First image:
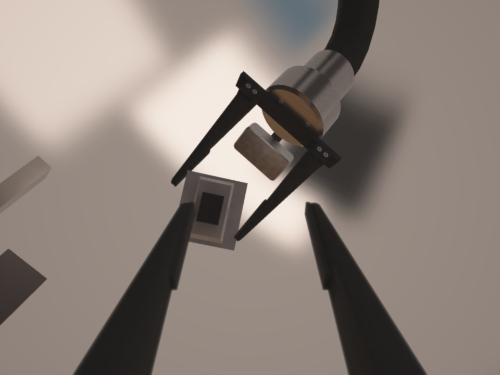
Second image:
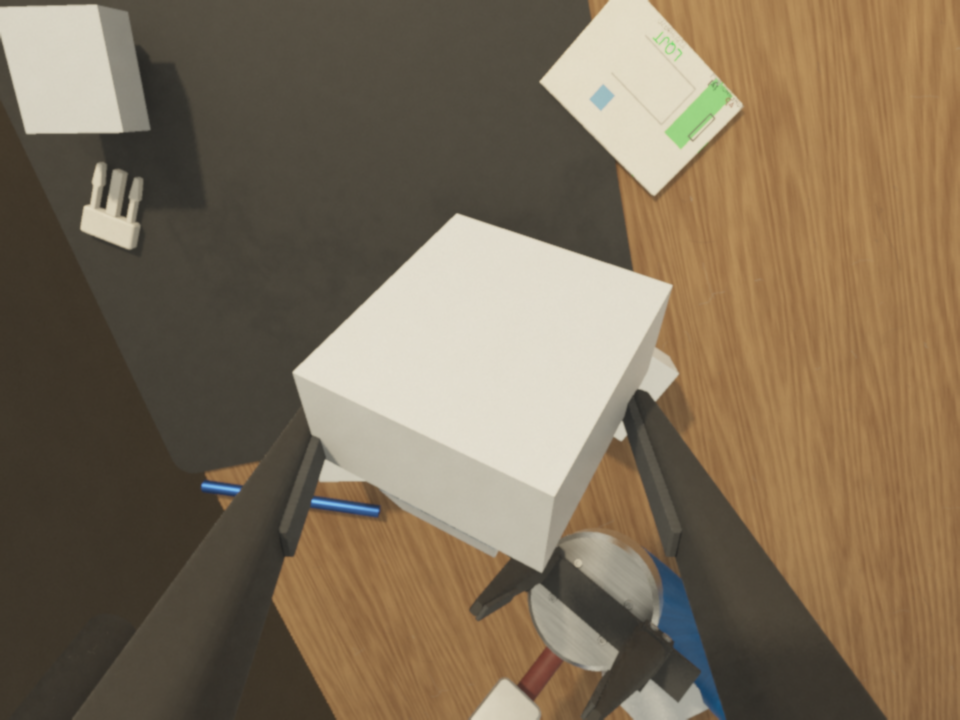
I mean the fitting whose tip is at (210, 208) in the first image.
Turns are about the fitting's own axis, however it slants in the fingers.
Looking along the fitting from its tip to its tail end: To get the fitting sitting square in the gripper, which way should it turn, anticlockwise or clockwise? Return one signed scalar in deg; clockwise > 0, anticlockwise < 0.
+30
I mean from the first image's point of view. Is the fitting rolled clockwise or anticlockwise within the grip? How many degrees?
30° anticlockwise
